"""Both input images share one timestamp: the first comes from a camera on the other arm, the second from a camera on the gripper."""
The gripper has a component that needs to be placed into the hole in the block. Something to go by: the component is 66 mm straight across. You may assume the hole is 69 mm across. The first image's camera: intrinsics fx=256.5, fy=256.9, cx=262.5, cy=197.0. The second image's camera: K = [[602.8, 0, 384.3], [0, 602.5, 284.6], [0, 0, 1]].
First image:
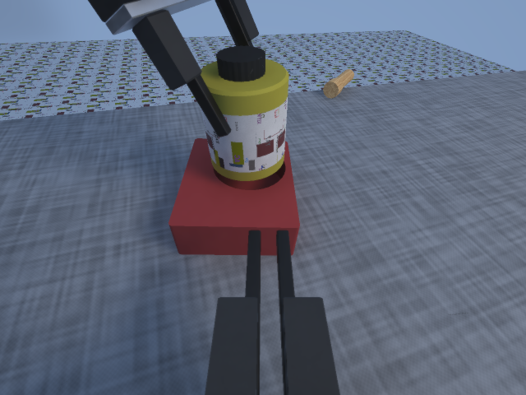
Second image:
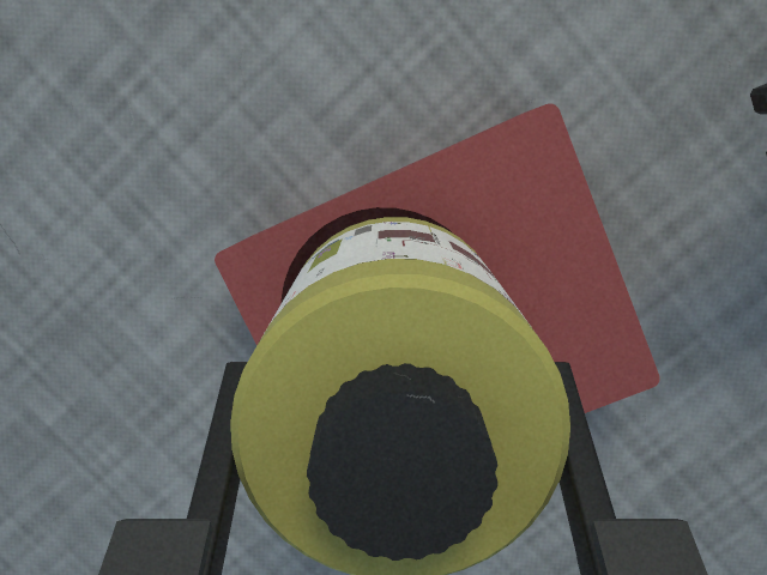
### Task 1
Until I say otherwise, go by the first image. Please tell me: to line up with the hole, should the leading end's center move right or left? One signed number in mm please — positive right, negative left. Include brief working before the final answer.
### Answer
Leading end at (248, 158), hole at (249, 165)
Gap along the axis ≈ 11.0 mm
Pushed straight in, it lands at (247, 167)
Its miss has a component of 1.7 px left
Scale that way ≈ 1.05 px/mm
Offset = 1.7 / 1.05 = 1.6 mm
Answer: 1.6

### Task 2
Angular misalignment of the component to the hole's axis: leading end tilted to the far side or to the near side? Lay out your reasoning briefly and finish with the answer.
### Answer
If it were straight, the component would be seen about 54° from end-on
It's seen about 52° from end-on
Its rear end leans 54 - 52 = 2° to the near side, so its leading end points to the far side
Answer: far side

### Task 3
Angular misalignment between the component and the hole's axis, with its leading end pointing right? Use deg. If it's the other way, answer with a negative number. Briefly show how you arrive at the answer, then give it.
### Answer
Leading end at (248, 158)
50 mm back along its center line: (244, 106)
If it were straight, that would be at (248, 105)
The difference has a component of 3.8 px left
At about 1.29 px/mm, that's 3.8 / 1.29 = 2.9 mm
Its rear end leans asin(2.9 / 50) = 3° that way, so its leading end points right
Answer: 3

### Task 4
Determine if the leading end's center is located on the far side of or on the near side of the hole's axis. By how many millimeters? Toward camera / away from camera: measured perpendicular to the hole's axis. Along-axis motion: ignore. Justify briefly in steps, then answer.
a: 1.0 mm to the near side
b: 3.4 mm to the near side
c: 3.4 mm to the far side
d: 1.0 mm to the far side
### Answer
The first image: leading end at (248, 158), hole at (249, 165)
The second image: leading end at (394, 321), hole at (384, 312)
Let g be the gap along the axis, d the offset away from the first image's camera, and s the offset to the right in the first image
s ≈ -1.6 mm
In the first image it looks 6.6 mm out along the axis: 0.79 g + 0.61 d = 6.6
In the second image it looks 3.7 mm across the axis (right is positive): -0.81 d - 0.59 s = 3.7
Solving: g = 11.0 mm, d = -3.4 mm
Answer: b
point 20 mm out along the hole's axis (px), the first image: (249, 147)
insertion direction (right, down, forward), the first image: [-0.05, 0.71, 0.70]
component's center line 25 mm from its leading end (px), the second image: (395, 349)
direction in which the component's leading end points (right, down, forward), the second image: [0.00, -0.25, 0.97]
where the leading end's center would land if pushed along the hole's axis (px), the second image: (395, 312)
